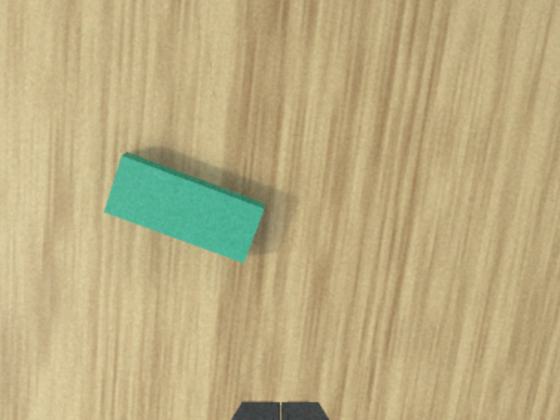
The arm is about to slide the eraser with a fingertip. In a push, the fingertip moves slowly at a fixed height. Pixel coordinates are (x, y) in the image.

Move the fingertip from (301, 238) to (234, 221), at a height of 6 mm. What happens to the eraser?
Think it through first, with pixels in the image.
In the image, it goes mostly left.
The center of mass is at (185, 207).
The push's line passes through the center of mass.
Pushing left, through the center of mass, slides it with almost no turn.
Answer: It slides along with almost no turn.
